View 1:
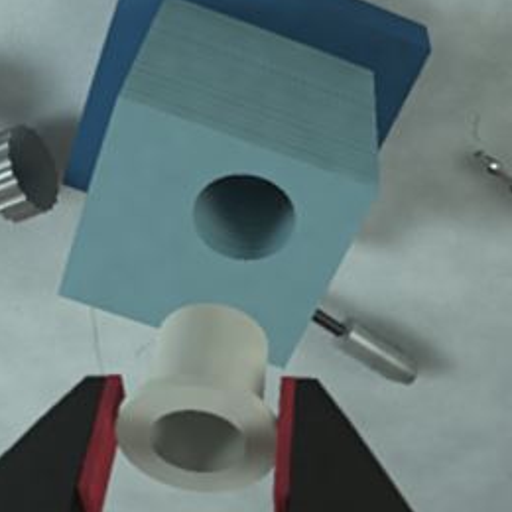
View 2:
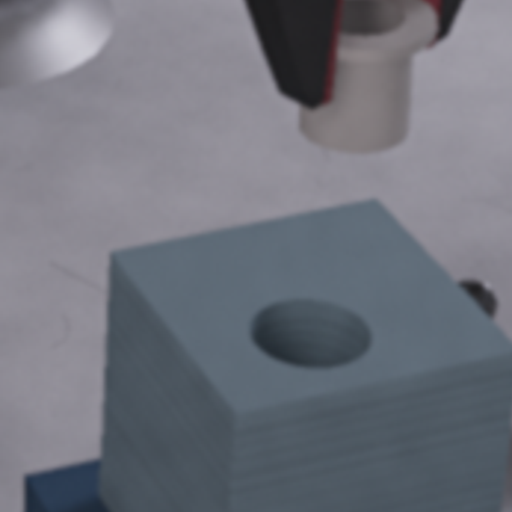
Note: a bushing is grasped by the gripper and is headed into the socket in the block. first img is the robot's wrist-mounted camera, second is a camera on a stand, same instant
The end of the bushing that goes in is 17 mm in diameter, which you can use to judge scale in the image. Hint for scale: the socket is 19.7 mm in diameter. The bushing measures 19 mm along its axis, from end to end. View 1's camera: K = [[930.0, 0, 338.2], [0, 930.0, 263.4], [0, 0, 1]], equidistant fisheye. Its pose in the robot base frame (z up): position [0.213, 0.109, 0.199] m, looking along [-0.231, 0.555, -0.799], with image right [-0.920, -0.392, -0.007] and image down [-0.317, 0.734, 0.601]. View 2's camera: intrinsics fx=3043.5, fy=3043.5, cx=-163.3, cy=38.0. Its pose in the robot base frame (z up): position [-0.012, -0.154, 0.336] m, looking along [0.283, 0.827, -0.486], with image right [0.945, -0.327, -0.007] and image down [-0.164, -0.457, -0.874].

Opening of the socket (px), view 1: (244, 218)
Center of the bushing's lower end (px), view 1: (212, 345)
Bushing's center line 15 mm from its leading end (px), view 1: (200, 419)
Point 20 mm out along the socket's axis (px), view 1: (233, 284)
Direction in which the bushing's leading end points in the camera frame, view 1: [0.02, -0.63, 0.77]
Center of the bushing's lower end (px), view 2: (353, 127)
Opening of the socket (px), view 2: (310, 333)
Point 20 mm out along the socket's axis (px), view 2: (319, 228)
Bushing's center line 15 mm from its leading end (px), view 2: (358, 40)
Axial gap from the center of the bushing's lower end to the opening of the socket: 40 mm
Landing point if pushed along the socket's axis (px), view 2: (334, 341)
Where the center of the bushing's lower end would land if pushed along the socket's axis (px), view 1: (237, 199)
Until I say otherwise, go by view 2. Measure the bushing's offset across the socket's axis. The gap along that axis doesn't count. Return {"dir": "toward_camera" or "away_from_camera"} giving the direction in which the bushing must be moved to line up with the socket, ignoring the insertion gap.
{"dir": "away_from_camera"}
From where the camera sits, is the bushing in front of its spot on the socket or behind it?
in front
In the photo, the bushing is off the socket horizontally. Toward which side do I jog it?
The left side
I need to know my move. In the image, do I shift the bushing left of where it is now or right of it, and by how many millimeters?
Left of it, 4 mm
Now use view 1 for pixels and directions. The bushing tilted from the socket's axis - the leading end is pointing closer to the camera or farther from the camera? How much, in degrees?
Closer, 2.4 deg
